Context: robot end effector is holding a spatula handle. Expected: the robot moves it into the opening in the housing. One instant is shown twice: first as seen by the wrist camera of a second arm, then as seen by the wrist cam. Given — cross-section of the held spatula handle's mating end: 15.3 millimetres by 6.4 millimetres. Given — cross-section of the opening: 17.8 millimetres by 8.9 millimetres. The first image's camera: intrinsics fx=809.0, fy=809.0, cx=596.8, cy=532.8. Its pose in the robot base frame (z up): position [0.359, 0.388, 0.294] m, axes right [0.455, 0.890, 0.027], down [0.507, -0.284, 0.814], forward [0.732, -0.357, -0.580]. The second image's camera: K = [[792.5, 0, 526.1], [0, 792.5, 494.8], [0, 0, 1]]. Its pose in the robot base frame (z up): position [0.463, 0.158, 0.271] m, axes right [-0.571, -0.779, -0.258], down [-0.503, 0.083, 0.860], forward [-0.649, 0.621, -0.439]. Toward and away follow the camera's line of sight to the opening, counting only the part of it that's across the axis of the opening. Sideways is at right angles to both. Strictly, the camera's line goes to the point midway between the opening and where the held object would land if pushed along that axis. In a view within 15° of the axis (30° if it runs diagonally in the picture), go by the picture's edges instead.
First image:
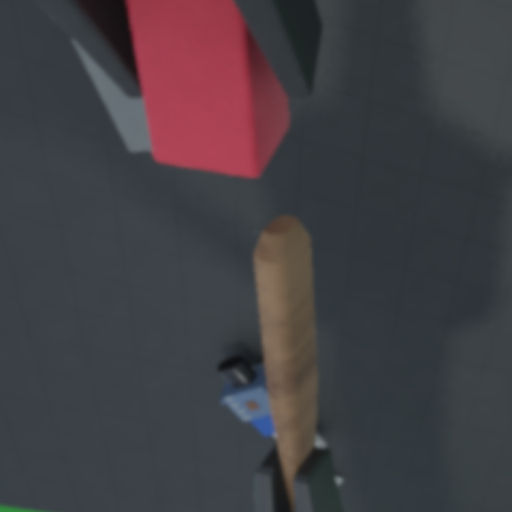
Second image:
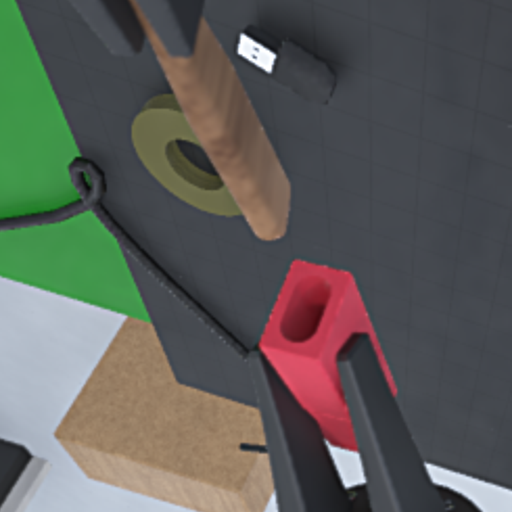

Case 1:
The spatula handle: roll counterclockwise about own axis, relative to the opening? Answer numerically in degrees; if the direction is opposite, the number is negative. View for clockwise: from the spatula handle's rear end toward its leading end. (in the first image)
12
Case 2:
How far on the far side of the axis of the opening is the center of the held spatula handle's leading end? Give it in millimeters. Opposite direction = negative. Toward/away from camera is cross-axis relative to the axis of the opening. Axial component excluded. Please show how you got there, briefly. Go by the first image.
The first image: leading end at (281, 225), opening at (226, 142)
The second image: leading end at (278, 219), opening at (305, 308)
Let g be the gap along the axis, d the offset away from the first image's camera, and s the offset to the right in the first image
s ≈ 7.4 mm
In the first image it looks 13.2 mm out along the axis: 0.94 g - 0.35 d + 0.01 s = 13.2
In the second image it looks 3.9 mm across the axis (right is positive): 0.86 d - 0.51 s = 3.9
Solving: g = 17.3 mm, d = 8.9 mm
Final answer: 8.9
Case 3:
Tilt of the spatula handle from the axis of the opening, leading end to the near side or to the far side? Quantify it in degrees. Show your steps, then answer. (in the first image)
Leading end at (281, 225)
50 mm back along its center line: (297, 443)
If it were straight, that would be at (296, 439)
The difference has a component of 3.8 px to the near side
At about 2.8 px/mm, that's 3.8 / 2.8 = 1.4 mm
Its rear end leans asin(1.4 / 50) = 2° that way, so its leading end points to the far side
Final answer: far side, 2 degrees
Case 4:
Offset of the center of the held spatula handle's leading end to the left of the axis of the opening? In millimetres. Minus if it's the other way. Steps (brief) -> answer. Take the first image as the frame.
Leading end at (281, 225), opening at (226, 142)
Gap along the axis ≈ 17.4 mm
Pushed straight in, it lands at (274, 125)
Its miss has a component of 49.3 px right
Scale that way ≈ 6.62 px/mm
Offset = 49.3 / 6.62 = 7.4 mm
Final answer: -7.4
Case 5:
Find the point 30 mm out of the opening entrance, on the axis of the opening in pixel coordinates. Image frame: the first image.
(245, 311)
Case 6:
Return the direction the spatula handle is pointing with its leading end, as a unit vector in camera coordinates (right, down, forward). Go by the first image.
[0.18, -0.73, -0.66]
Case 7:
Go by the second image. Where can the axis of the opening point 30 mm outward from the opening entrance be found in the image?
(263, 230)
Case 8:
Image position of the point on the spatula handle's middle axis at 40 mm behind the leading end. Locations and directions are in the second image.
(200, 74)
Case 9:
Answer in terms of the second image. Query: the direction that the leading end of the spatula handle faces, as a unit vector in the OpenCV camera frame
[0.02, 0.26, 0.97]
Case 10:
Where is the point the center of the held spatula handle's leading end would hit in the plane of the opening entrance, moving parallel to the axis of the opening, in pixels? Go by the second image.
(301, 265)
